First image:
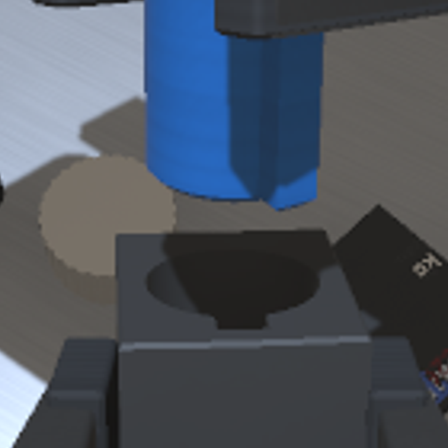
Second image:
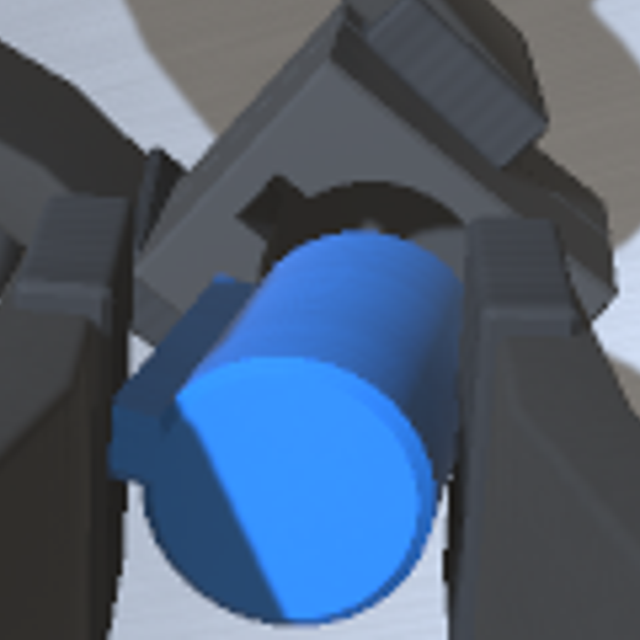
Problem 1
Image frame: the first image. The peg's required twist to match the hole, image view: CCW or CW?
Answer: CW
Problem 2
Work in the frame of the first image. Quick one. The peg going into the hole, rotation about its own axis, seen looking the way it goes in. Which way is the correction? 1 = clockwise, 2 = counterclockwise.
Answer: 1
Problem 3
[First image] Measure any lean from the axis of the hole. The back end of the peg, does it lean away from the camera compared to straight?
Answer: No
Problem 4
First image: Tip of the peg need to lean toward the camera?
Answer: Yes
